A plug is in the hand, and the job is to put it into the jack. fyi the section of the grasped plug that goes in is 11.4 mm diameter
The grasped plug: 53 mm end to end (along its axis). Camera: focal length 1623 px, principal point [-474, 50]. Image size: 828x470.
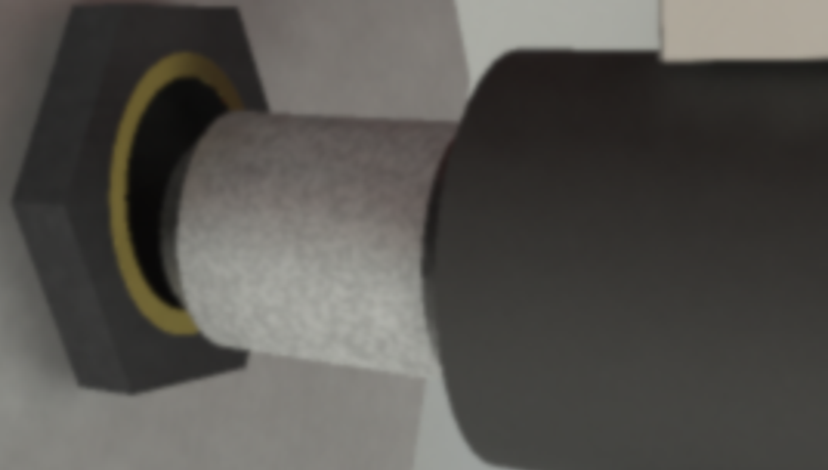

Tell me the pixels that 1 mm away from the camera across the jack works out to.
10.6
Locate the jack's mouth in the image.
[187, 192]
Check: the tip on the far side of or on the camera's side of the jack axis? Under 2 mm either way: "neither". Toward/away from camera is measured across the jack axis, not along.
neither
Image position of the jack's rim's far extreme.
[246, 196]
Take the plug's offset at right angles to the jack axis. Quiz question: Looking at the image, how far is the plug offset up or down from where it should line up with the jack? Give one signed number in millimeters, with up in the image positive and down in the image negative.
-1.5 mm
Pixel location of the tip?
[201, 224]
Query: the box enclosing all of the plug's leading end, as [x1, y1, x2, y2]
[161, 144, 238, 305]
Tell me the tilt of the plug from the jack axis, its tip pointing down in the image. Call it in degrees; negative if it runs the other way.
-2
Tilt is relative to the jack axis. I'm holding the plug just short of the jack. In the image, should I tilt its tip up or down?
Down
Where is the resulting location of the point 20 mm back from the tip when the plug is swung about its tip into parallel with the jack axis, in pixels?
[675, 255]
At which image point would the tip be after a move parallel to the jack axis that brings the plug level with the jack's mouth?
[194, 224]
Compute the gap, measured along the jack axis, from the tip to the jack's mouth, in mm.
0.4 mm
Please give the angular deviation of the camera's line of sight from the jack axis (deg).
61°
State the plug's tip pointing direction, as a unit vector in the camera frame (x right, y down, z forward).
[-0.66, -0.02, 0.76]
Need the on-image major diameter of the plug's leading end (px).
161 px
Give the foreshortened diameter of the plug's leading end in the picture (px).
77 px
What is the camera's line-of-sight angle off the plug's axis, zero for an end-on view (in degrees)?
64°
